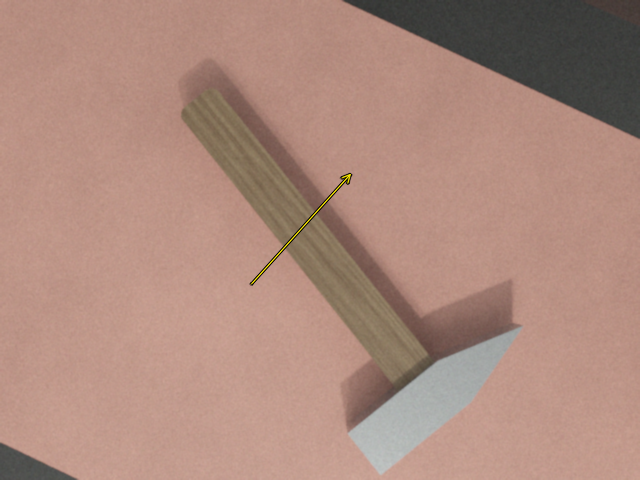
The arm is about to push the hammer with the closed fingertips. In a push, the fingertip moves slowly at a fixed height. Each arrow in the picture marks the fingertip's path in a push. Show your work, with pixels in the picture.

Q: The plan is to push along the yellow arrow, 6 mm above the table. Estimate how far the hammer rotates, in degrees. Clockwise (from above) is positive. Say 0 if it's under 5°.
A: Center of mass: [412, 381]
Path: [251, 283] to [350, 174]
Looking along the push, its line passes 85 mm left of the center of mass.
Pushing on the left turns it clockwise.
Answer: 30
